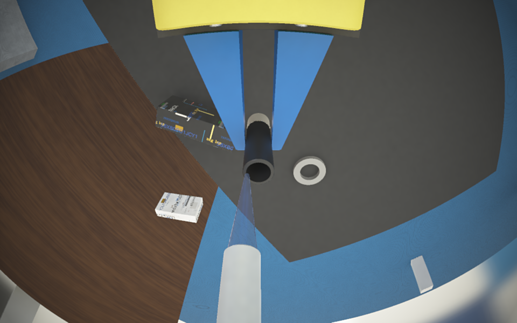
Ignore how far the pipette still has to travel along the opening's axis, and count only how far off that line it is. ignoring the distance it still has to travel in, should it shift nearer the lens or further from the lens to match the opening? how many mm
nearer the lens, 1.7 mm
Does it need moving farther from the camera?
No.
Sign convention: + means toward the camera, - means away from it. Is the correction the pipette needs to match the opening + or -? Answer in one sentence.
The correction is +.
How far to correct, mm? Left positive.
-6.2 mm
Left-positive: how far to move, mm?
-6.2 mm
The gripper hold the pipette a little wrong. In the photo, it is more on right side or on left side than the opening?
Left side
